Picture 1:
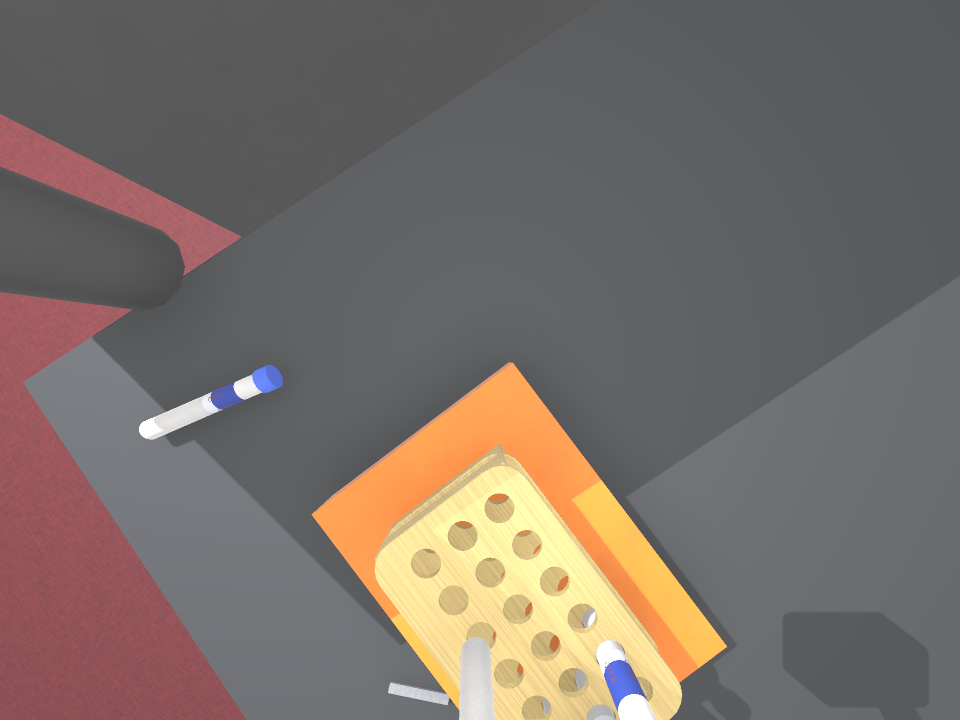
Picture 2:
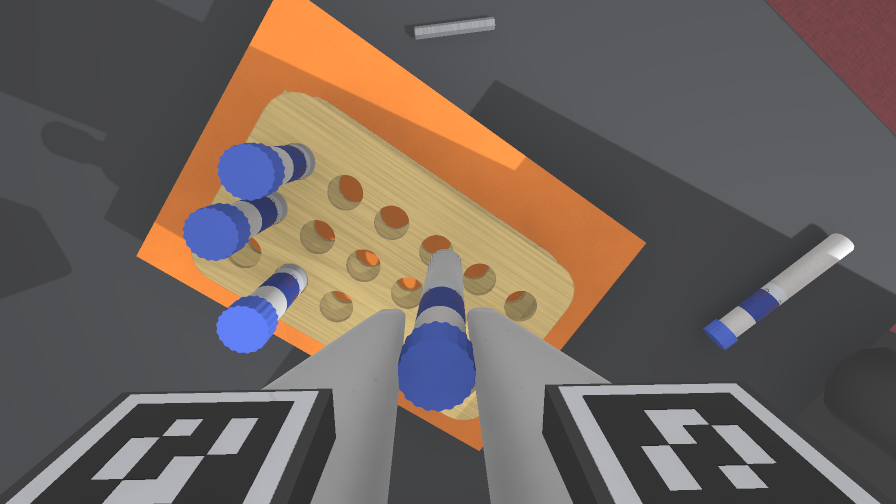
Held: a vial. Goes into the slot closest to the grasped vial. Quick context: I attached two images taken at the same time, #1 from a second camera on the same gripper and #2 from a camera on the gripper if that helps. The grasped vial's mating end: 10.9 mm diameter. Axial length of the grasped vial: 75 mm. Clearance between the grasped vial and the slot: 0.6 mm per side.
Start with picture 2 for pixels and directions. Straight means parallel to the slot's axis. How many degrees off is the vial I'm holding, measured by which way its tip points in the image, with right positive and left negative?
3°
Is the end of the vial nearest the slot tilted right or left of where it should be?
right
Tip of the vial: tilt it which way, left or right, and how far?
3° to the left
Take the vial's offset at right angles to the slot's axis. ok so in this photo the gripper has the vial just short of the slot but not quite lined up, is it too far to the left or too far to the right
too far to the right
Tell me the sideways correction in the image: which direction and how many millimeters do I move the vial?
Left, 2.9 mm
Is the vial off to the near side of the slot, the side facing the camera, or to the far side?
far
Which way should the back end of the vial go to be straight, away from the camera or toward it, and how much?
Away from the camera, 2 degrees.
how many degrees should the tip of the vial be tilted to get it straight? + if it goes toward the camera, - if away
+2°
